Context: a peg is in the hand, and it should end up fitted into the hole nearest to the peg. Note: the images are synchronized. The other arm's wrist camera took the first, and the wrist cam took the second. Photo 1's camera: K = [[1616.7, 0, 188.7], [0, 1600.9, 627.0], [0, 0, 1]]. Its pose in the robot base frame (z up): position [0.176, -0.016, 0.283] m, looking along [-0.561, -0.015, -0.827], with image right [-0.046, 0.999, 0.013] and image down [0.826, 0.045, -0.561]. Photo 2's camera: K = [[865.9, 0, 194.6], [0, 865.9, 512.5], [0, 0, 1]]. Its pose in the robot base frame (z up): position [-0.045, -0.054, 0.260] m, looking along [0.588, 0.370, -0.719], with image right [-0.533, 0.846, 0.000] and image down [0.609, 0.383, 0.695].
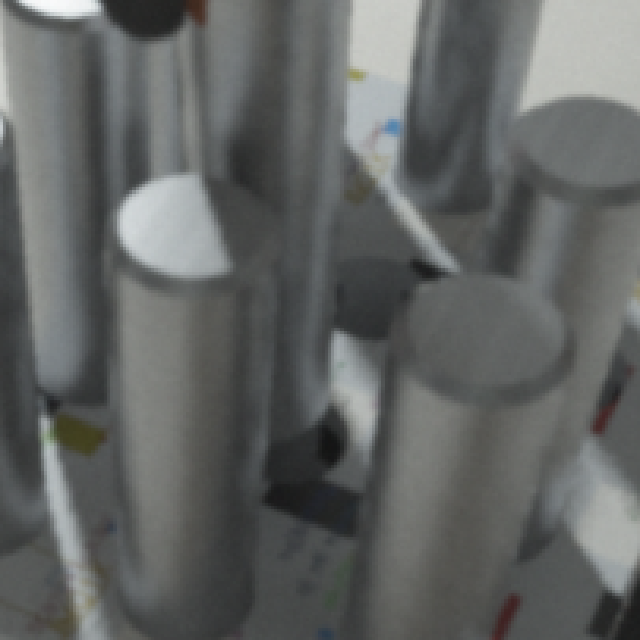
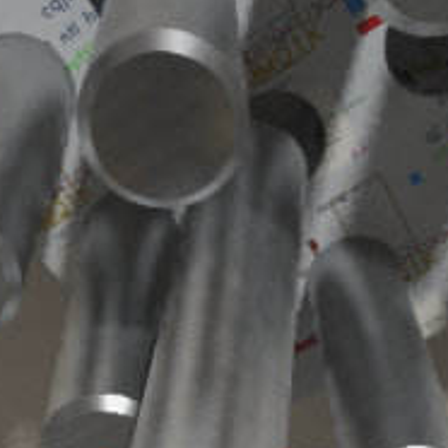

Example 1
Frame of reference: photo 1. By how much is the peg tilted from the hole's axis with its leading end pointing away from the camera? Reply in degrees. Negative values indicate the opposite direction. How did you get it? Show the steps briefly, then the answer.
If it were straight, the peg would be seen about 43° from end-on
It's seen about 34° from end-on
Its rear end leans 43 - 34 = 9° towards the camera, so its leading end points away from the camera
So: +9
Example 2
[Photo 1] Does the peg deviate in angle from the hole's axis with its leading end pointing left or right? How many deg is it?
right, 3°
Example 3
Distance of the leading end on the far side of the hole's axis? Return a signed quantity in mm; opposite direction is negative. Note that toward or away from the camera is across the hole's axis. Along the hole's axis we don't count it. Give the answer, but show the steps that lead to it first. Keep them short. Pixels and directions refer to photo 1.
Photo 1: leading end at (264, 393), hole at (285, 434)
Photo 2: leading end at (253, 170), hole at (274, 145)
Let g be the gap along the axis, d the offset away from photo 1's camera, and s the offset to the right in photo 1
s ≈ -3.9 mm
In photo 1 it looks 6.0 mm out along the axis: 0.66 g + 0.75 d + 0.01 s = 6.0
In photo 2 it looks 3.4 mm out along the axis: 0.37 g - 0.62 d + 0.69 s = 3.4
Solving: g = 12.1 mm, d = -2.6 mm
So: -2.6
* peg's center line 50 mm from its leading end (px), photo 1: (262, 170)
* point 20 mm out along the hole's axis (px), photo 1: (293, 347)
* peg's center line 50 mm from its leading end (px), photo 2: (227, 335)
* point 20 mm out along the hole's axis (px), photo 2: (281, 187)
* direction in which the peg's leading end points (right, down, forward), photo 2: [0.12, -0.75, 0.64]
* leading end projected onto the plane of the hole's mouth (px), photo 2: (250, 144)
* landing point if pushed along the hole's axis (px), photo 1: (260, 445)
